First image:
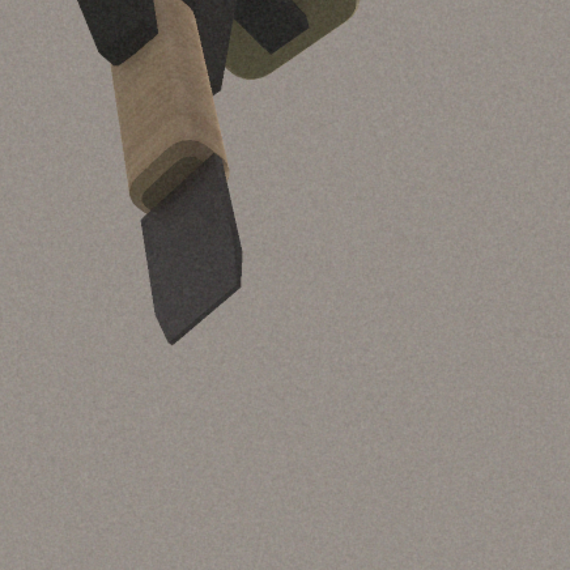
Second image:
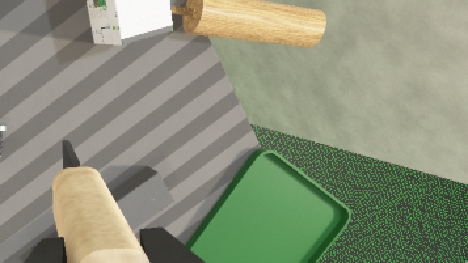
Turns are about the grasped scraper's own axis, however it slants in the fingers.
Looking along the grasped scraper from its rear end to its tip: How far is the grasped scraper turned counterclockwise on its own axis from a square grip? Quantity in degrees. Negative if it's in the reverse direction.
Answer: -6

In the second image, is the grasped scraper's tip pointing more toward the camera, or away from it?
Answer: away

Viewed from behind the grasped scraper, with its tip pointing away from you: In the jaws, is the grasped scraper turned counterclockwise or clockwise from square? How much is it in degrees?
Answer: clockwise, 6°

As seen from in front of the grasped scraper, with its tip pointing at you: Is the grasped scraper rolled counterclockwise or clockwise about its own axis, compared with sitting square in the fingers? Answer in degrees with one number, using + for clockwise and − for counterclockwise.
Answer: -6
